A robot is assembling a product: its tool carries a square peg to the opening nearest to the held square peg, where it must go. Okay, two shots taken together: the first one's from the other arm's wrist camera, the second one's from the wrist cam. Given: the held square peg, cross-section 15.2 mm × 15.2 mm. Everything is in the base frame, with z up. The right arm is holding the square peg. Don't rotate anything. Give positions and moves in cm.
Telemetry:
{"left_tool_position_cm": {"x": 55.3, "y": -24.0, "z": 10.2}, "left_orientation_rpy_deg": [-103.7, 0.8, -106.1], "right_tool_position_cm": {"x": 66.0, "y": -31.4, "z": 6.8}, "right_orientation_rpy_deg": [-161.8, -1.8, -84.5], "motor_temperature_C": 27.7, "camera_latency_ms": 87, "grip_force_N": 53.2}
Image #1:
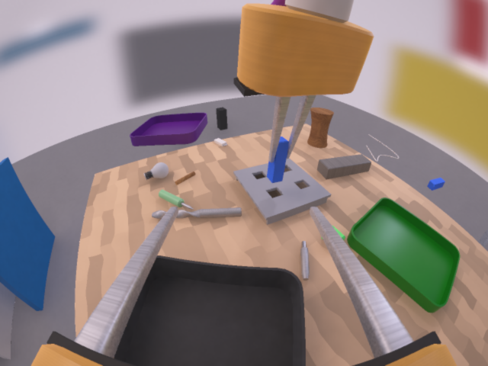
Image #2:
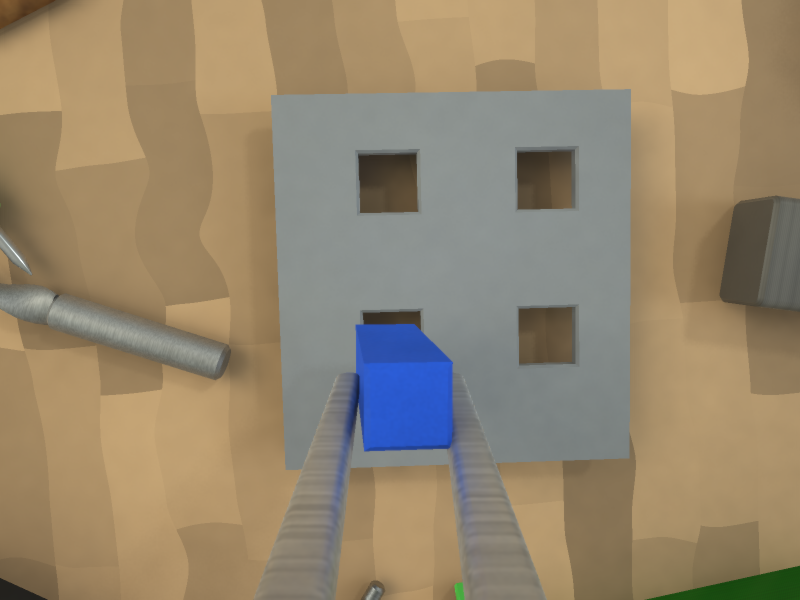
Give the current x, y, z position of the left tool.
{"x": 55.3, "y": -24.0, "z": 10.2}
